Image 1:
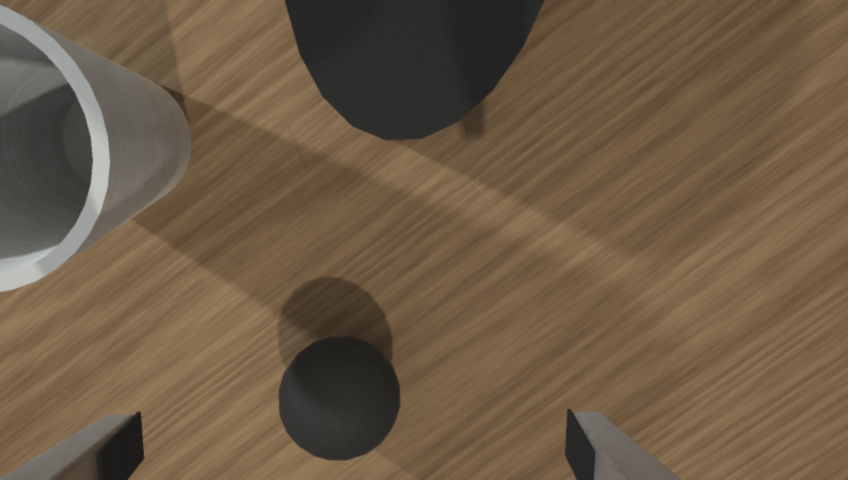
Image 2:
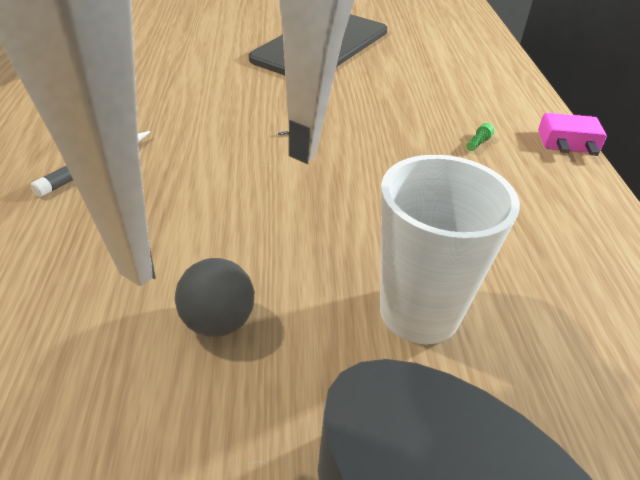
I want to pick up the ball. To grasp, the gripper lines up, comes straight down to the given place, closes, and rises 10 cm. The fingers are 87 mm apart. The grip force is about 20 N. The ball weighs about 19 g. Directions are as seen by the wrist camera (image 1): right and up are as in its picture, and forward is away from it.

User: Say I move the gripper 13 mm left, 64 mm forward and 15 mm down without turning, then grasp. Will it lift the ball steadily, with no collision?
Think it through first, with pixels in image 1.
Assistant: Open fingertips: [192, 422] and [479, 420]
Their height above the table: 35 mm
Way in: clear.
The fingers overlap it by 4 mm from their tips.
They meet a corner or a slope.
That's too steep for friction to hold.
Answer: No

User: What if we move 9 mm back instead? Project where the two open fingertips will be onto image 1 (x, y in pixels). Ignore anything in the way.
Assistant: [122, 449] and [576, 446]

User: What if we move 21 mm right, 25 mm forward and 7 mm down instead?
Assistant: [271, 434] and [626, 432]
